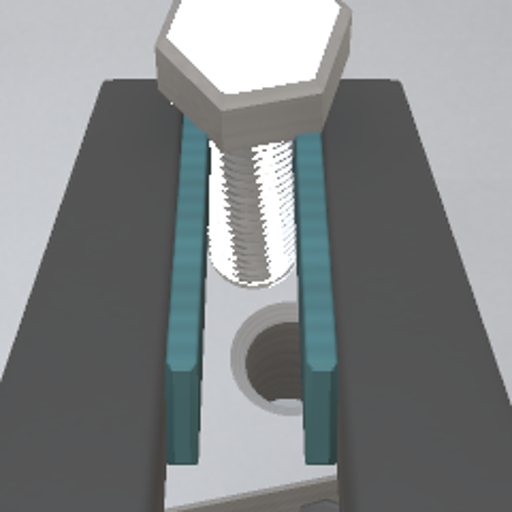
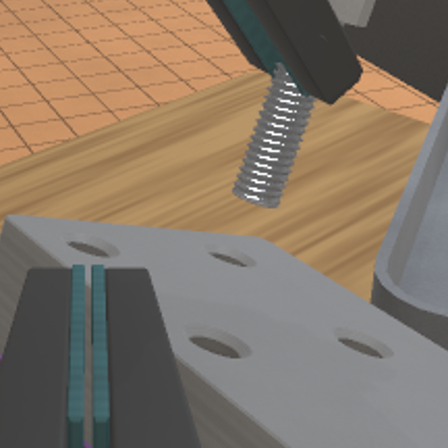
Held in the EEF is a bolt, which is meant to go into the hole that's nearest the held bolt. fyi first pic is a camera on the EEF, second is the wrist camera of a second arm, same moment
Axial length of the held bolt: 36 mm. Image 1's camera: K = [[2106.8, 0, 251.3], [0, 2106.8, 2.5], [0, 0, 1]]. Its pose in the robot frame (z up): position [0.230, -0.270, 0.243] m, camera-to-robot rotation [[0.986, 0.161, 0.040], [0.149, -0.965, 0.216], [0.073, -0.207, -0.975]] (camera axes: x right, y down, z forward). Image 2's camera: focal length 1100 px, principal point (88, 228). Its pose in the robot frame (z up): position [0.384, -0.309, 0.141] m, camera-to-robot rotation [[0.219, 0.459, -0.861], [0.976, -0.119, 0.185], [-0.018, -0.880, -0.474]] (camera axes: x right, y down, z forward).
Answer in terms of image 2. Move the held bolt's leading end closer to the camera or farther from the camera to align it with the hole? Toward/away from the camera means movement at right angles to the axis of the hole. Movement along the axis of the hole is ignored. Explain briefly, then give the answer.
Image 2: tip at (254, 199), hole at (216, 341)
Image 1: tip at (253, 249), hole at (291, 357)
Let g be the gap along the axis, d the offset away from image 2's camera, and s the offset to the right in image 2
s ≈ -1.9 mm
In image 2 it looks 22.5 mm out along the axis: 0.94 g + 0.33 d = 22.5
In image 1 it looks -3.6 mm across the axis (right is positive): -0.84 d + 0.54 s = -3.6
Solving: g = 22.9 mm, d = 3.1 mm
Final answer: Closer

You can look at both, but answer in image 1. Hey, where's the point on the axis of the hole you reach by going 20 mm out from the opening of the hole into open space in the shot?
(294, 265)

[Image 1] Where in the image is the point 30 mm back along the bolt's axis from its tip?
(254, 68)

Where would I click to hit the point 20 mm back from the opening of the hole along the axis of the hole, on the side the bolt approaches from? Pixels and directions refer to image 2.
(258, 224)

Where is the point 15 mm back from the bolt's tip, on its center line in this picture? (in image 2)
(287, 107)

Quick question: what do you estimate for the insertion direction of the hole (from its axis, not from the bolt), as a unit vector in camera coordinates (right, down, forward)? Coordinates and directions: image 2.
[-0.29, 0.92, 0.28]

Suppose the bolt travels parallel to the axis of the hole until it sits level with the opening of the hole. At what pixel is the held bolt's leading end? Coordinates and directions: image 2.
(207, 330)

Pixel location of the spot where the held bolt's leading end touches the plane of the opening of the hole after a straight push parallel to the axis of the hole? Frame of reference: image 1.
(253, 355)
